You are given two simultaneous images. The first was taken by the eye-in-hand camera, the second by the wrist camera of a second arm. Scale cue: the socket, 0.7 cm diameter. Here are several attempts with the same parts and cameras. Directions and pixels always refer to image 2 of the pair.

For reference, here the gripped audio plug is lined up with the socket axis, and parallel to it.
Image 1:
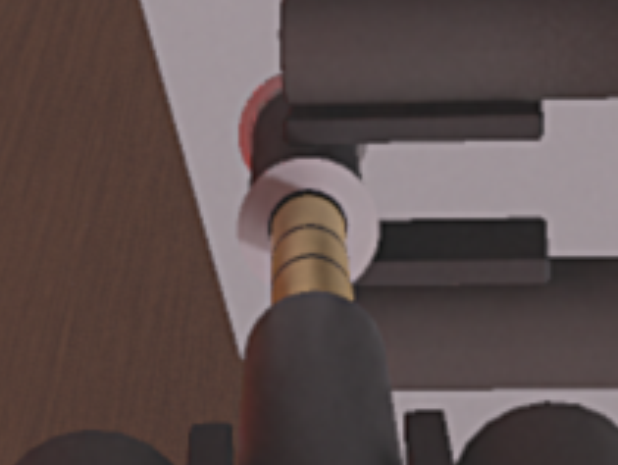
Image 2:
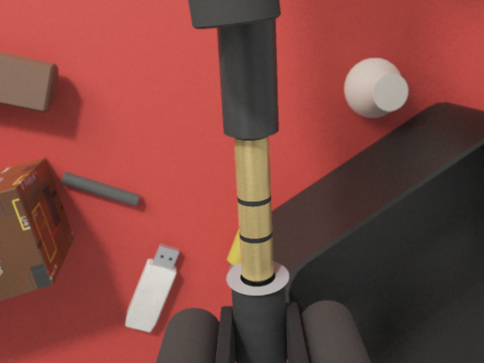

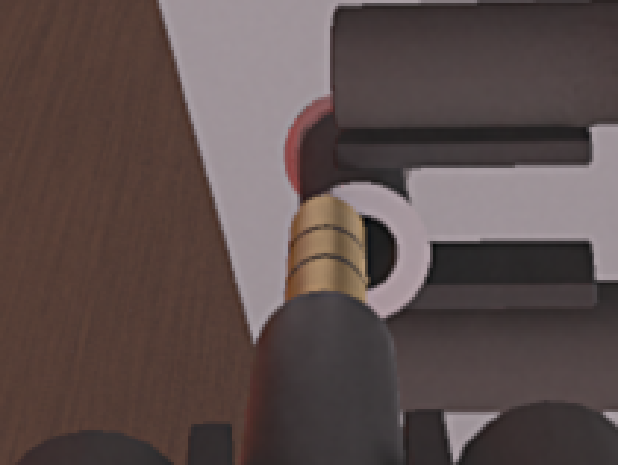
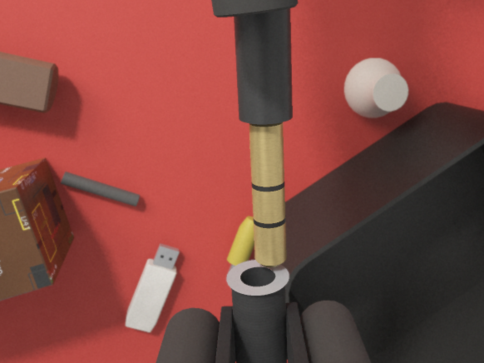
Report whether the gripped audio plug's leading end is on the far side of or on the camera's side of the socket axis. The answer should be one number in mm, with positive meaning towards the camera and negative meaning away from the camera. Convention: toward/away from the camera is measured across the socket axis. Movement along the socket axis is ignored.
-2.8
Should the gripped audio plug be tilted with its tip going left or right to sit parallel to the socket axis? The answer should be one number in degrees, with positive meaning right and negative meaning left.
0
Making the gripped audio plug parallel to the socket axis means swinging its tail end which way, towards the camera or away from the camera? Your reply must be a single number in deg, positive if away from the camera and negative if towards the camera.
-1
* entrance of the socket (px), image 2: (257, 276)
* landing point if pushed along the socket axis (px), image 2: (271, 268)
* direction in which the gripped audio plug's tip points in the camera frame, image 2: [0.04, 0.96, 0.28]

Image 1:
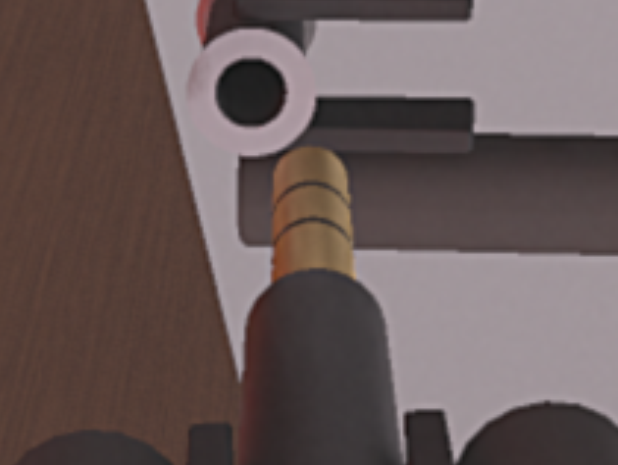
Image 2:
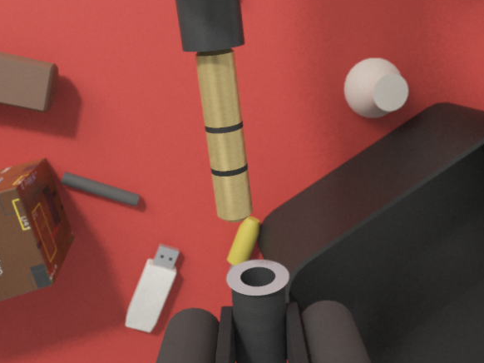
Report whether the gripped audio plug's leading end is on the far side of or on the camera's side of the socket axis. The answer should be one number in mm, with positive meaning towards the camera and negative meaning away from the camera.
5.2
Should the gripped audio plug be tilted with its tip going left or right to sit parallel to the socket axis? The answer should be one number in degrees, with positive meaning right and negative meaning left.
-4
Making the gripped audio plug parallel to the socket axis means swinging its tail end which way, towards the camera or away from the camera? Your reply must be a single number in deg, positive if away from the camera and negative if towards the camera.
0
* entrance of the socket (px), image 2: (257, 276)
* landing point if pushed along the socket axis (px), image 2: (240, 293)
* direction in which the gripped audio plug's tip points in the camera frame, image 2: [0.10, 0.95, 0.29]
